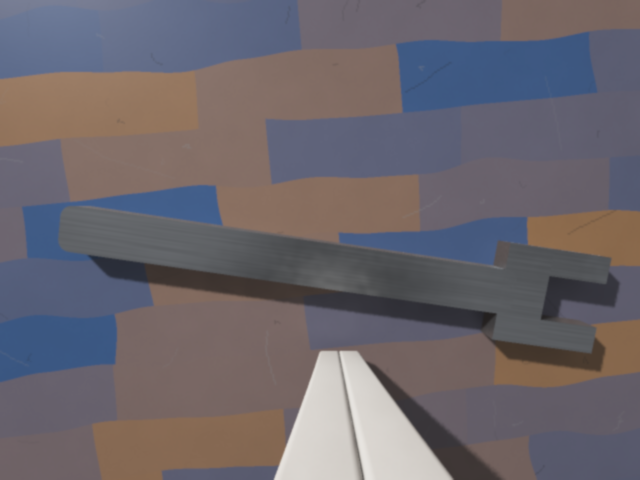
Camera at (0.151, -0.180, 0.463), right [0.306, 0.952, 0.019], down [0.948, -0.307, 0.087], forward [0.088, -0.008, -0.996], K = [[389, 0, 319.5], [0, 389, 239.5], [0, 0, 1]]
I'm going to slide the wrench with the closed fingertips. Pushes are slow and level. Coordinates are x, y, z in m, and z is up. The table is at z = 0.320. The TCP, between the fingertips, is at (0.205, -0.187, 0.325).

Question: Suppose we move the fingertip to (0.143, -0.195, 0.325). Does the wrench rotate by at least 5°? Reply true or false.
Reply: true

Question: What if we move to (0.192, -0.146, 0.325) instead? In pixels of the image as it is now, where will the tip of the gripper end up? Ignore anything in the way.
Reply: (434, 285)
